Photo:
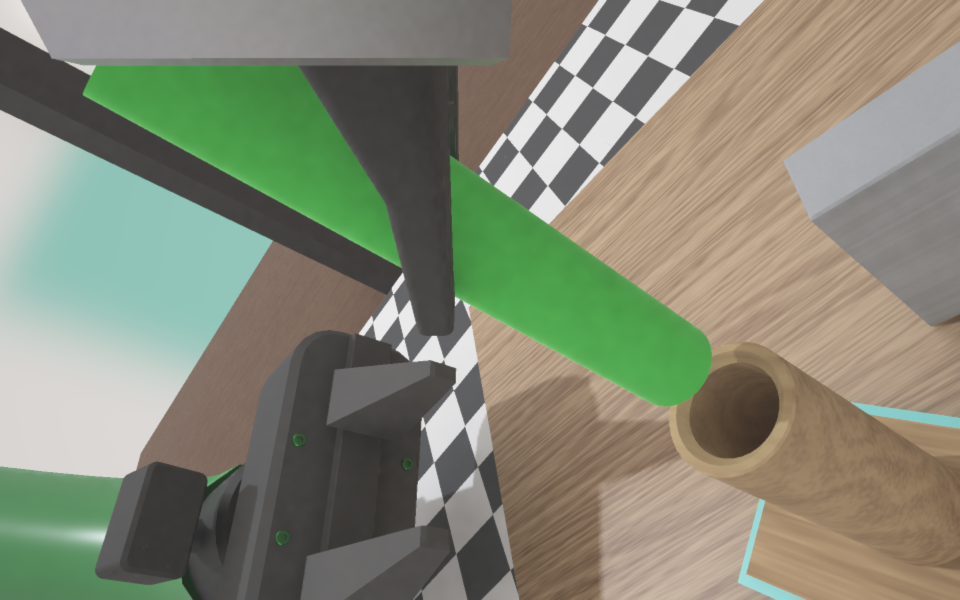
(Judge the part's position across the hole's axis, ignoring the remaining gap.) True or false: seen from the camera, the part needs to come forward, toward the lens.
True
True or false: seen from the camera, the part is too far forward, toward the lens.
False
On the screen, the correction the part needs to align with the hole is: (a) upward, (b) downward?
(b) downward
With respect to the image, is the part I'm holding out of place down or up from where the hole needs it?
up
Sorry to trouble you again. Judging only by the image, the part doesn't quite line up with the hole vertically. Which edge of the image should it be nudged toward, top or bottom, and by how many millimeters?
Bottom, 1.8 mm
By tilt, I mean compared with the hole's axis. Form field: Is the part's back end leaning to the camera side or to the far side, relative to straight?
The back end leans 4° to the camera side.
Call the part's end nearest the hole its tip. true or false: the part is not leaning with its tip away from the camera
false
